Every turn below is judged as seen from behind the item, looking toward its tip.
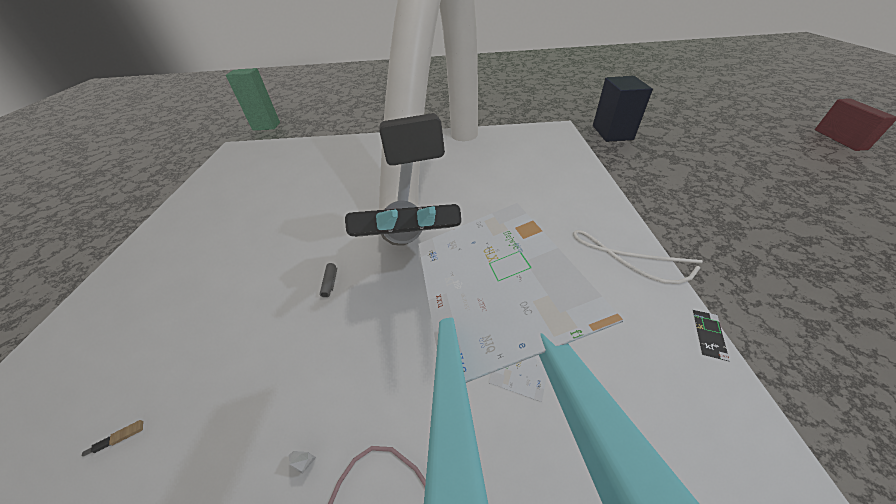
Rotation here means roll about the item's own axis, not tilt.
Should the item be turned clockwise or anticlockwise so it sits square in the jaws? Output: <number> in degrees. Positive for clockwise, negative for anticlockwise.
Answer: 15

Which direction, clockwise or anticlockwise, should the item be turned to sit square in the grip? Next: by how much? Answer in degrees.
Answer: 15 deg clockwise
